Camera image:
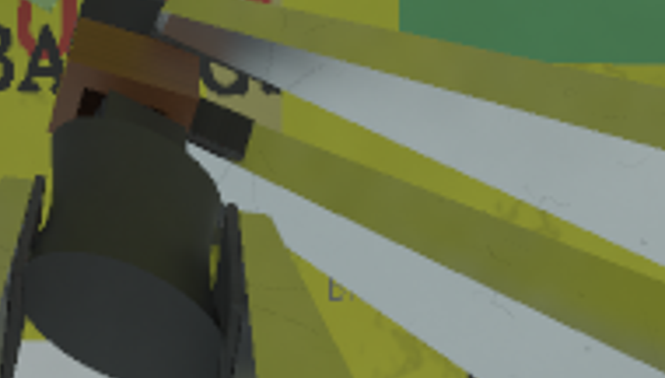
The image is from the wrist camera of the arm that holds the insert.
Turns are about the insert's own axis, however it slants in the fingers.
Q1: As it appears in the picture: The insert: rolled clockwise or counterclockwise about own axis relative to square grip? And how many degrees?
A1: 20.2° clockwise
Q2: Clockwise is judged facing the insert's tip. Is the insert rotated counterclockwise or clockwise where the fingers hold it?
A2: Counterclockwise
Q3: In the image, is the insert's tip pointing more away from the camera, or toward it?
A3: Away
